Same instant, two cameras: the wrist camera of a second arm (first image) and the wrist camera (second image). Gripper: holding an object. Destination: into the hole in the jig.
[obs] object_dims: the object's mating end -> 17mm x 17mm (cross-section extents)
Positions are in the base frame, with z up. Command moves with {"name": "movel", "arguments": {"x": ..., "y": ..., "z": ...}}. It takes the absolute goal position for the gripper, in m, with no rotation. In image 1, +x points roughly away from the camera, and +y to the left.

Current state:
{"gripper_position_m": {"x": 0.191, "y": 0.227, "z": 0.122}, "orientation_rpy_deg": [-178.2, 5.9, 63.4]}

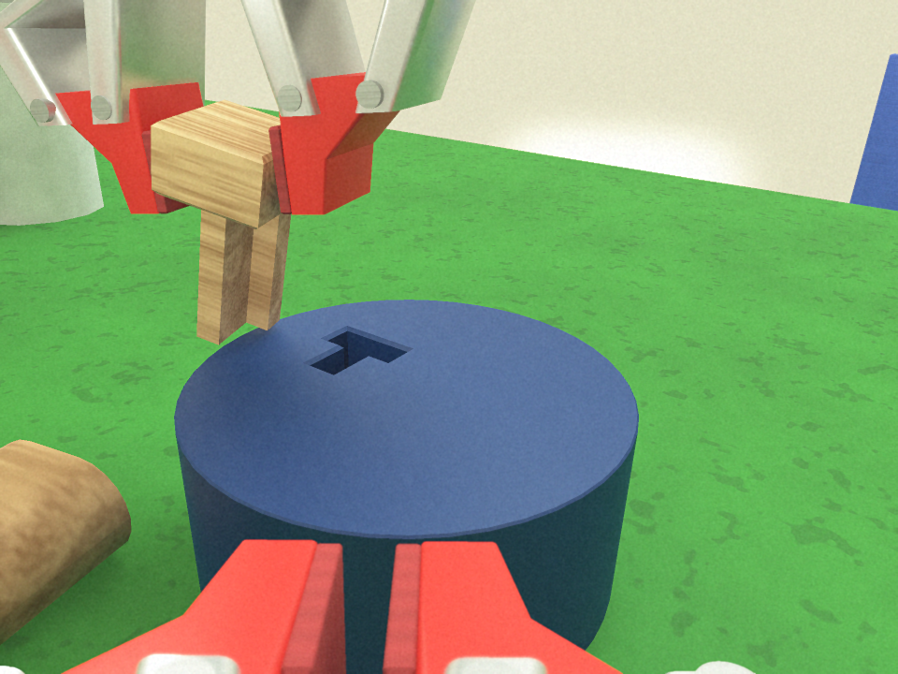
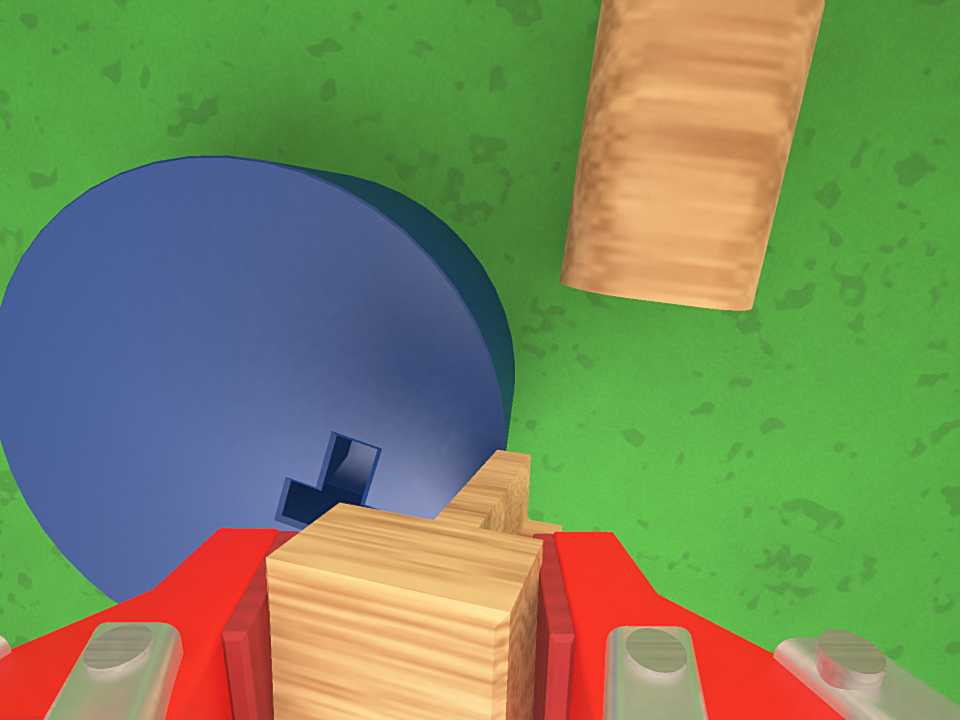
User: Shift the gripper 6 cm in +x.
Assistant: {"name": "movel", "arguments": {"x": 0.251, "y": 0.227, "z": 0.122}}
